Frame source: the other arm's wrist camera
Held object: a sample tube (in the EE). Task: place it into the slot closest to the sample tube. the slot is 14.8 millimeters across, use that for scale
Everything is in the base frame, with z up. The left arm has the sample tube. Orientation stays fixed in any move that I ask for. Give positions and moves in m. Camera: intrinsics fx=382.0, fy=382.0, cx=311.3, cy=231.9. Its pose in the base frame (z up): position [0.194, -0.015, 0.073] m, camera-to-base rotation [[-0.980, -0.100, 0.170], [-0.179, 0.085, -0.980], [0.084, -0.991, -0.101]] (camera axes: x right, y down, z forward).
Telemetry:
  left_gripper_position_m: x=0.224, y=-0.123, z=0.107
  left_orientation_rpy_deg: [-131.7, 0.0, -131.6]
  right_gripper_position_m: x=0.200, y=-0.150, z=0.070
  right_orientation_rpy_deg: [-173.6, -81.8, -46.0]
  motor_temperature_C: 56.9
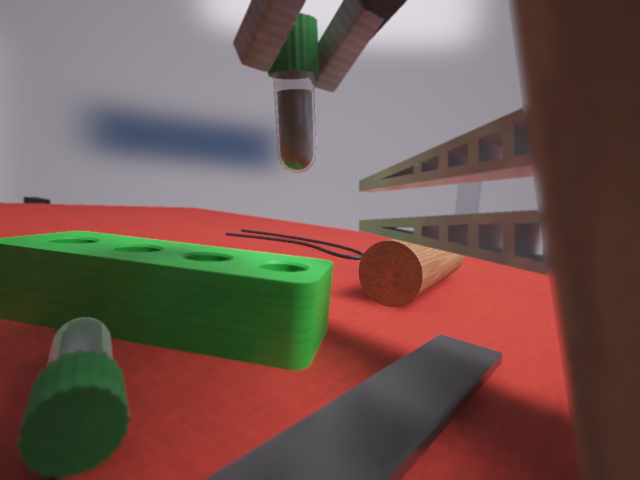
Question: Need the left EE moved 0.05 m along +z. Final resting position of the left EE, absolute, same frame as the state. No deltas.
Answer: x=0.224, y=-0.123, z=0.157
